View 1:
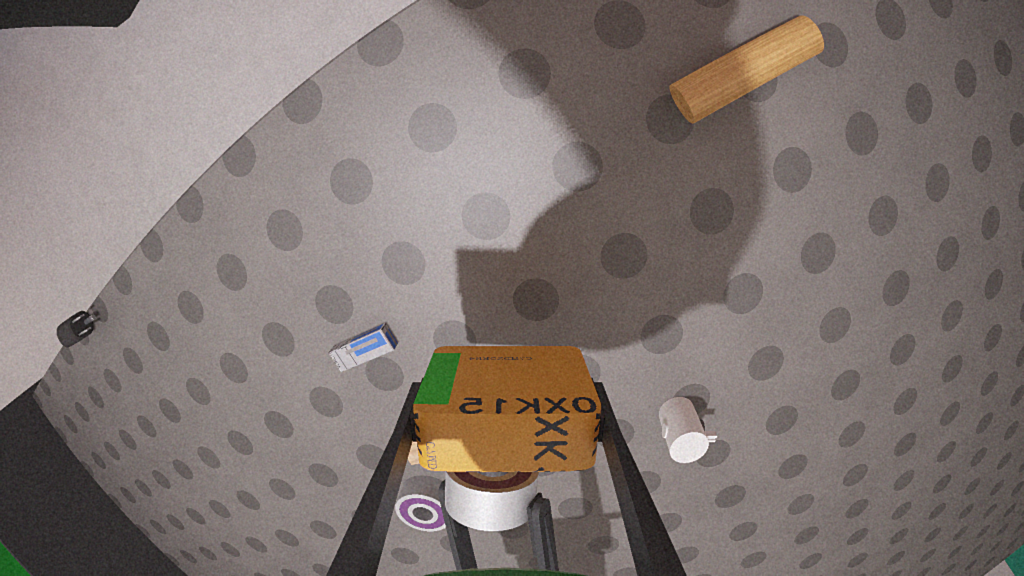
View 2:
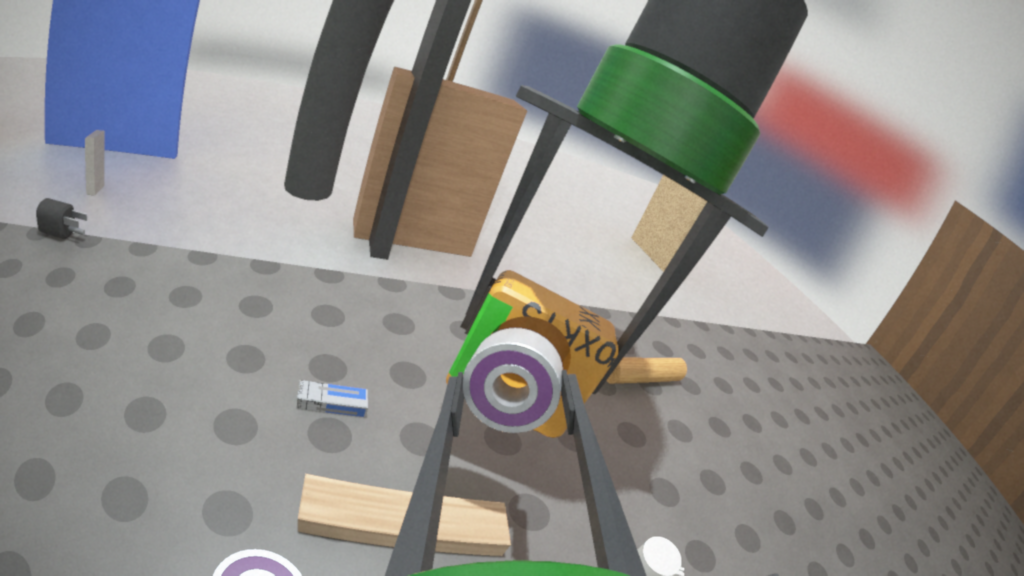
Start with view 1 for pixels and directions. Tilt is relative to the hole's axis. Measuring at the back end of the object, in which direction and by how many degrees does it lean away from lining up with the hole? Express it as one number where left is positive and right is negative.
+4°
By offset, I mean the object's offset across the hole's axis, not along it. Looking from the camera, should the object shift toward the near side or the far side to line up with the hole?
Near side
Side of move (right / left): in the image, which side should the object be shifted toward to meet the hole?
Right
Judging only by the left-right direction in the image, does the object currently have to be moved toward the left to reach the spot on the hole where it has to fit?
No
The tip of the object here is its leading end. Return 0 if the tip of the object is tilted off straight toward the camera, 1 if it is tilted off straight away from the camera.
1
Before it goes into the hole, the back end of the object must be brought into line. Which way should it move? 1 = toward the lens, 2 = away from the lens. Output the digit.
2
